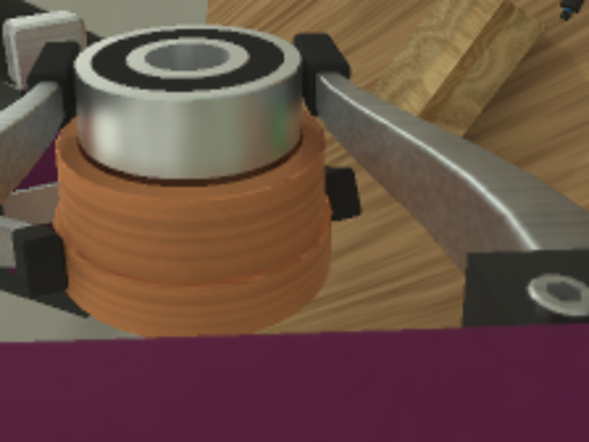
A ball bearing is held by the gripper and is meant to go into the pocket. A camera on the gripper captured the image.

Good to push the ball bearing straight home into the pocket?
Yes. It's lined up and straight, so slide it straight in.
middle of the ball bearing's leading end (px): (189, 126)
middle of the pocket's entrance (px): (189, 132)
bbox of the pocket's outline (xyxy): [78, 91, 302, 187]
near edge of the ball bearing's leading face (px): (191, 179)
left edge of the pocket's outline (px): (78, 136)
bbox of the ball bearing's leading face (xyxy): [79, 86, 300, 179]
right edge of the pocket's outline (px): (301, 129)
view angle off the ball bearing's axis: 66 deg
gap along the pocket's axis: 1.2 mm
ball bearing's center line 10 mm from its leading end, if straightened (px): (188, 77)
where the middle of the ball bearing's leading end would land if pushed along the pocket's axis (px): (189, 132)
